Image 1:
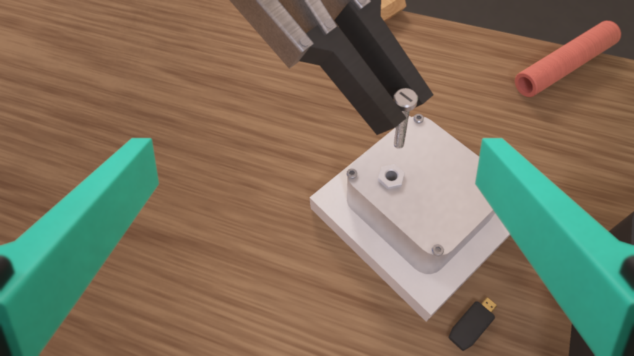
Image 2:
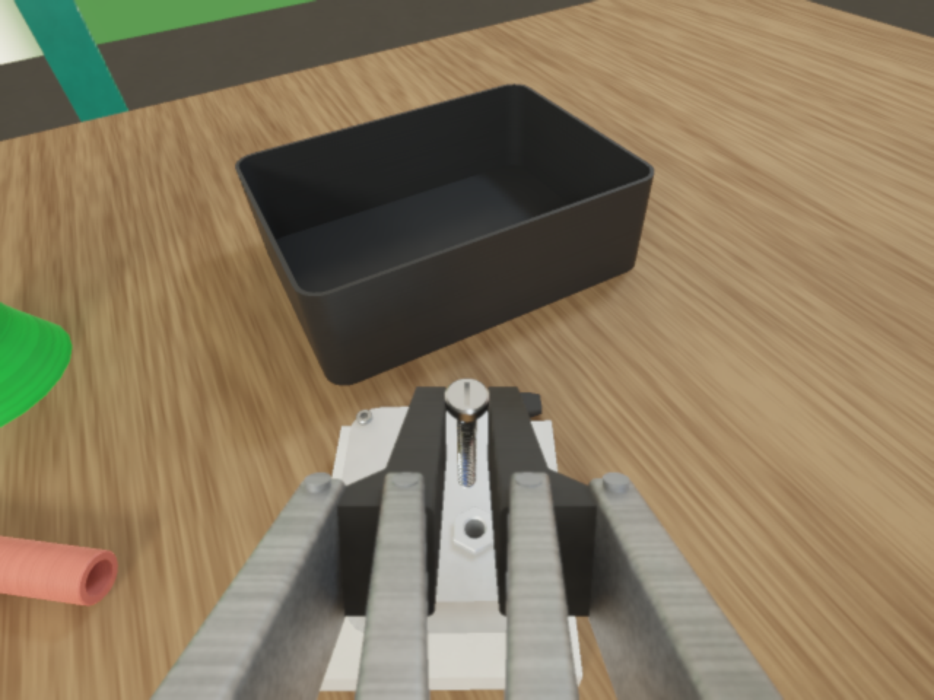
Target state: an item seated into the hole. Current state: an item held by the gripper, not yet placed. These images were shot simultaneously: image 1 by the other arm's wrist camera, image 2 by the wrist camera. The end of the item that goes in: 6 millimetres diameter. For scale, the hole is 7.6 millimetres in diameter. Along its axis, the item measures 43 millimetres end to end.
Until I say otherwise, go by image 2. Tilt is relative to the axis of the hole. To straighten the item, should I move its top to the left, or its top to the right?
Top to the left

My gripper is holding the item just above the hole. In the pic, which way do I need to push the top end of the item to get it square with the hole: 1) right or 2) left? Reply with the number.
2

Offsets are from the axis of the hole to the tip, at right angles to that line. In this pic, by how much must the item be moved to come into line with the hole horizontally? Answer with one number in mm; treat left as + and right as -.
-1.1 mm

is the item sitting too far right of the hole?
no
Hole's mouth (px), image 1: x=391, y=175
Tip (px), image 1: x=398, y=144
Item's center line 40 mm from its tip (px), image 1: x=405, y=101
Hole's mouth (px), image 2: x=474, y=527
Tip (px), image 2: x=467, y=480
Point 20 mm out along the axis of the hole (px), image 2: x=472, y=500
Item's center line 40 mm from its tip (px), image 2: x=467, y=402
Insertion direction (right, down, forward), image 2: [0.05, 0.68, 0.73]
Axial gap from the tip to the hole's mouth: 32.8 mm
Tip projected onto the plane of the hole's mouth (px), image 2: x=471, y=527
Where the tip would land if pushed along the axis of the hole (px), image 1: x=392, y=174
